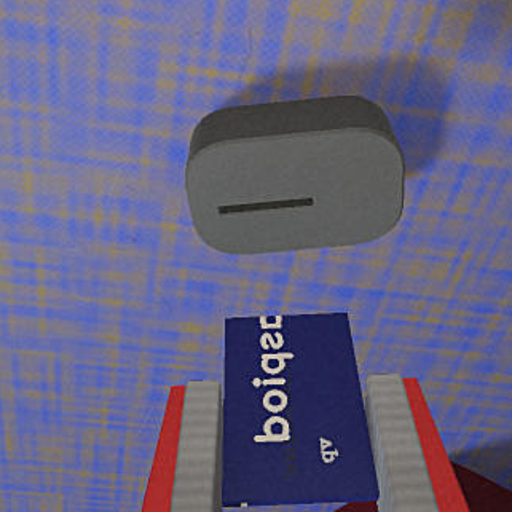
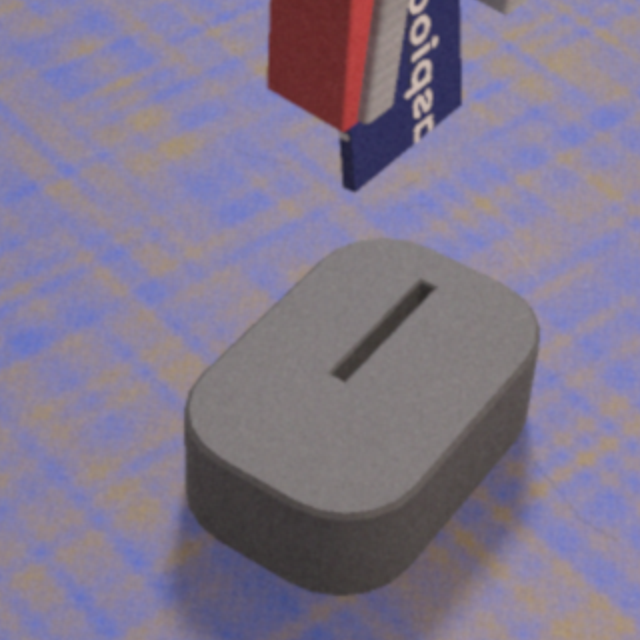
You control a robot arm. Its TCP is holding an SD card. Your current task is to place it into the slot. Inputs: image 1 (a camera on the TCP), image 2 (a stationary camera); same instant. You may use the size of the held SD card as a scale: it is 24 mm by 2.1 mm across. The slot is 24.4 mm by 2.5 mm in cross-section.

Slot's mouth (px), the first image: (266, 206)
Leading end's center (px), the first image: (286, 317)
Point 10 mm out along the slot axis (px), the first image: (267, 232)
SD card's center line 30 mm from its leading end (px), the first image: (299, 487)
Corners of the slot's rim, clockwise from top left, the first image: (219, 207), (313, 198), (313, 206), (220, 214)
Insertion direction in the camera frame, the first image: [-0.01, -0.51, 0.86]
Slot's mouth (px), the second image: (384, 329)
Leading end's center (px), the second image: (404, 146)
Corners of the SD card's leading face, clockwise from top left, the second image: (342, 189), (449, 101), (462, 106), (355, 194)
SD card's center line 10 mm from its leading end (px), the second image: (401, 83)
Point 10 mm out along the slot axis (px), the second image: (388, 280)
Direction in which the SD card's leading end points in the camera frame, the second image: [0.08, 0.76, 0.64]
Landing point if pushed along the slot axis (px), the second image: (385, 346)
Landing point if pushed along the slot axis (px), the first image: (277, 198)

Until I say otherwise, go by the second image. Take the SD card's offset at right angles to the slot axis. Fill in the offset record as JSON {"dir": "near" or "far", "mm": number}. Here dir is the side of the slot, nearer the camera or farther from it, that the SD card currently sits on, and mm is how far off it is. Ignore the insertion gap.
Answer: {"dir": "near", "mm": 3.7}

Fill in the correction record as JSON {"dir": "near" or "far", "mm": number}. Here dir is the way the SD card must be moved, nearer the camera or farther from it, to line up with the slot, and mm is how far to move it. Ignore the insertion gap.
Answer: {"dir": "far", "mm": 3.7}

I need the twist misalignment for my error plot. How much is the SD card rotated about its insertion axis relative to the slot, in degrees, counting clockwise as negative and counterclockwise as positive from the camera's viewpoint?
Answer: -4°

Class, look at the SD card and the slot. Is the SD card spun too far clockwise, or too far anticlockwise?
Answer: clockwise

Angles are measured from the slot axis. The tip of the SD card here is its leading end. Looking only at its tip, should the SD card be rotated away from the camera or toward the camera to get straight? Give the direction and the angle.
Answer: Away from the camera, 4°

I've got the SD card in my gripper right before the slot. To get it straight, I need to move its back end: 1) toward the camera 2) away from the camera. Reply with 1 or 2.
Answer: 1

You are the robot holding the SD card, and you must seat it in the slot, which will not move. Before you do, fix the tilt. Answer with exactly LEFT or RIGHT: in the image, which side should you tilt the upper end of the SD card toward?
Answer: RIGHT

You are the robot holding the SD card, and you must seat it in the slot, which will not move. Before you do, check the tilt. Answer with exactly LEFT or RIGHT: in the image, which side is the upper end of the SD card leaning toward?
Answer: LEFT

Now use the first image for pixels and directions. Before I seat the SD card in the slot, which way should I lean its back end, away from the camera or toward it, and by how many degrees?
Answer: Toward the camera, by 7 degrees.

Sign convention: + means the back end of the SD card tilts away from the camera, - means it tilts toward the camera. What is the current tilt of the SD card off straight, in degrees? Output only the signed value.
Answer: +7
